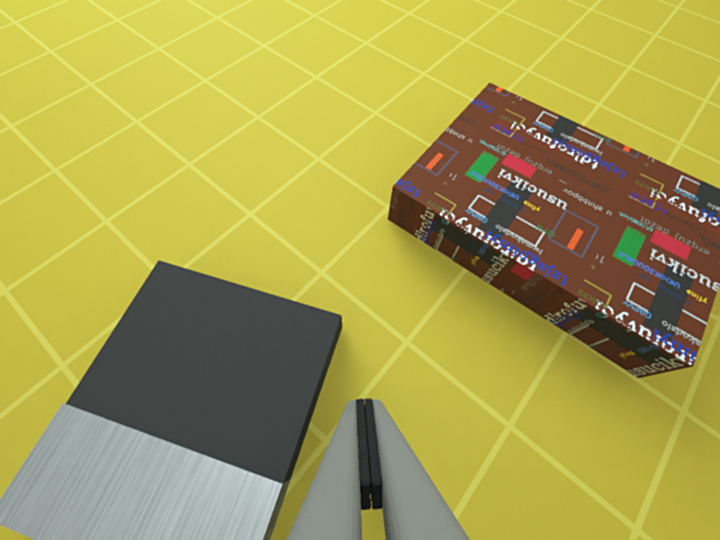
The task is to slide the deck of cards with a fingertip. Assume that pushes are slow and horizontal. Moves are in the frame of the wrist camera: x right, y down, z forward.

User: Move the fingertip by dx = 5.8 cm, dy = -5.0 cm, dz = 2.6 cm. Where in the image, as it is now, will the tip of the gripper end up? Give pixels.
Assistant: (524, 241)

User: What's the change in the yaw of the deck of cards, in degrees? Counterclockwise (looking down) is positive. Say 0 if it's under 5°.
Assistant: 0

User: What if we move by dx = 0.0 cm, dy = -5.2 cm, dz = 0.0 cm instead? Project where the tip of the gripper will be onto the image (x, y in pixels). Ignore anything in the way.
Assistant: (364, 226)

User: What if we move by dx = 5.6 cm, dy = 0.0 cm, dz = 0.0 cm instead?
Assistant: (558, 408)

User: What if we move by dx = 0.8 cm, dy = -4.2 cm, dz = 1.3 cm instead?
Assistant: (387, 261)

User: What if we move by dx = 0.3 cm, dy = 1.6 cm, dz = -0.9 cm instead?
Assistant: (375, 484)
